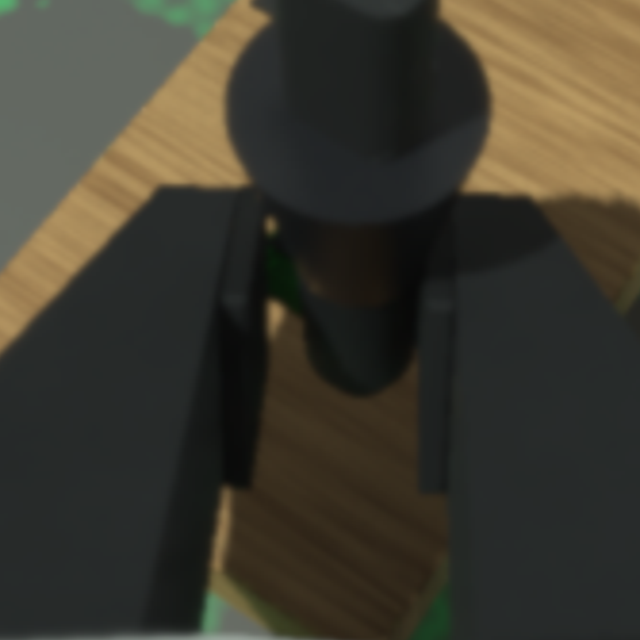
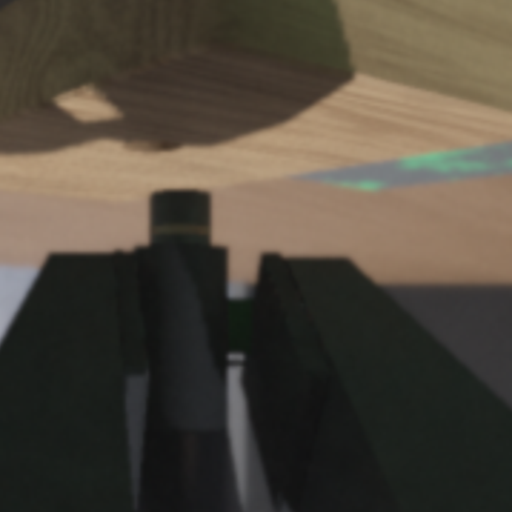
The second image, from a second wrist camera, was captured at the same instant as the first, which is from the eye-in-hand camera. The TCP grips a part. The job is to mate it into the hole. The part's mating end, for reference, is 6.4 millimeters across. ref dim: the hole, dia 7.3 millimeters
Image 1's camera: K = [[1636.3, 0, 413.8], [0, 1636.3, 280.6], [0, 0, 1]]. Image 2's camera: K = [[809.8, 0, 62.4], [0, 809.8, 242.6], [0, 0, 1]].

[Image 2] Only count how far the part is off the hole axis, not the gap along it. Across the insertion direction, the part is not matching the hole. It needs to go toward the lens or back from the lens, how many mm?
Back from the lens, 13.8 mm.
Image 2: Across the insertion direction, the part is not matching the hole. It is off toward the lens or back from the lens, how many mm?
Toward the lens, 13.8 mm.
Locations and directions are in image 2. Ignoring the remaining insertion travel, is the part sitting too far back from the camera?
No.
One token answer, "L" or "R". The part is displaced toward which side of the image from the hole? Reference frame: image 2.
R
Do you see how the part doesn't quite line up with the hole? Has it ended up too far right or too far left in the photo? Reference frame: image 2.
It's ended up too far right.
